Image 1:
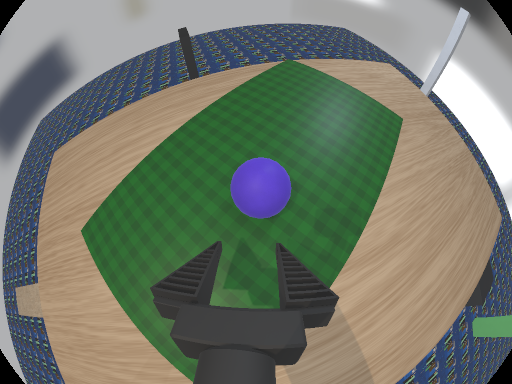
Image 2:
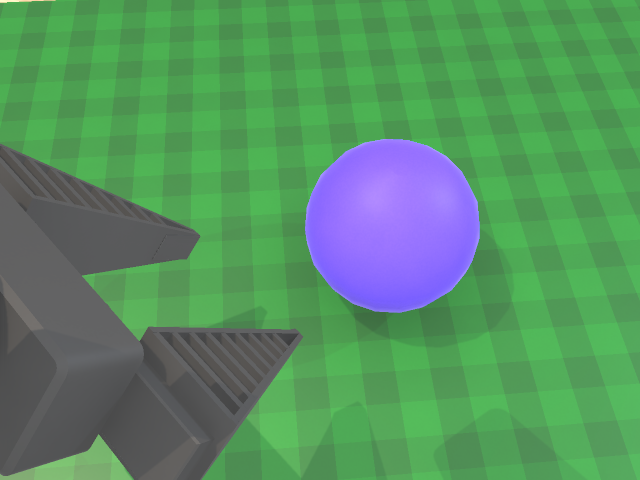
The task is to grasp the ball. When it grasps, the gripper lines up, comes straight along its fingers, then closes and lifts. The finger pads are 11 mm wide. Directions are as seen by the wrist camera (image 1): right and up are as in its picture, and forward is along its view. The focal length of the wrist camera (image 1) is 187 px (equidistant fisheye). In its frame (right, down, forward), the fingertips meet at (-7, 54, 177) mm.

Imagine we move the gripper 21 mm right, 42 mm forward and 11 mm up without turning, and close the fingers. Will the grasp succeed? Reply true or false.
false
